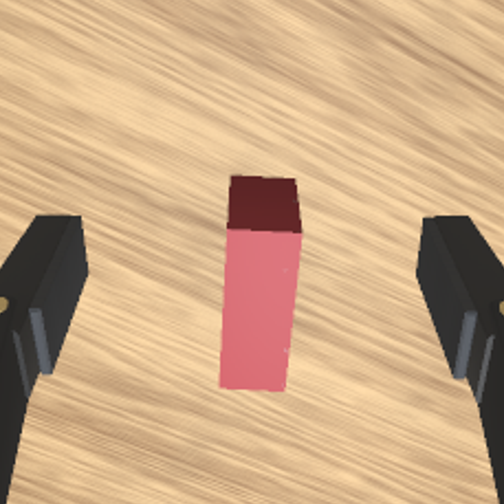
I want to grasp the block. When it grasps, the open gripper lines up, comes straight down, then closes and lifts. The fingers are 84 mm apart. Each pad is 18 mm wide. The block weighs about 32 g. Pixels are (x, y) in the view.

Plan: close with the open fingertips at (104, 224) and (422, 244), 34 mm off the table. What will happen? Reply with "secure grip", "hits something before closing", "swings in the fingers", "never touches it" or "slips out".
never touches it
